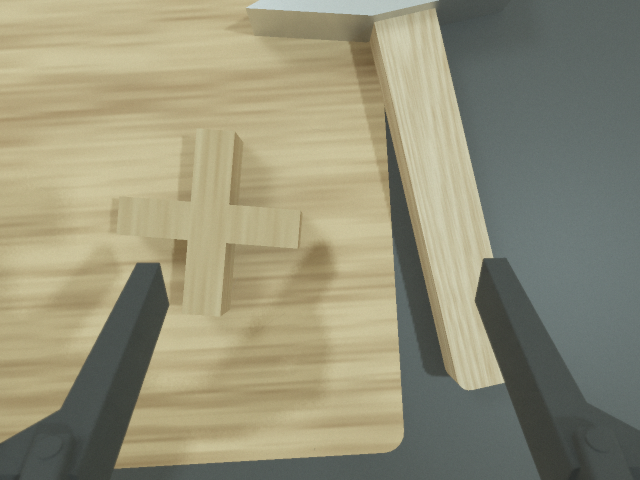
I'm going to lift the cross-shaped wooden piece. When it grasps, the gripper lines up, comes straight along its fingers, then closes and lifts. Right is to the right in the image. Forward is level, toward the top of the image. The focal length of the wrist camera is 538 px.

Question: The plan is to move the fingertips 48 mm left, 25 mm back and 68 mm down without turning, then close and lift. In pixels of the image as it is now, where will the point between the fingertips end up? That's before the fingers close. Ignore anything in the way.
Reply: [203, 331]

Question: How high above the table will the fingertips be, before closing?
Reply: 27 mm

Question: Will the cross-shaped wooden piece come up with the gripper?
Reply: No.

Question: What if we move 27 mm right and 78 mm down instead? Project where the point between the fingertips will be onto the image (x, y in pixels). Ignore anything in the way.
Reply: [385, 269]

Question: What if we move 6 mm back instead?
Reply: [321, 303]
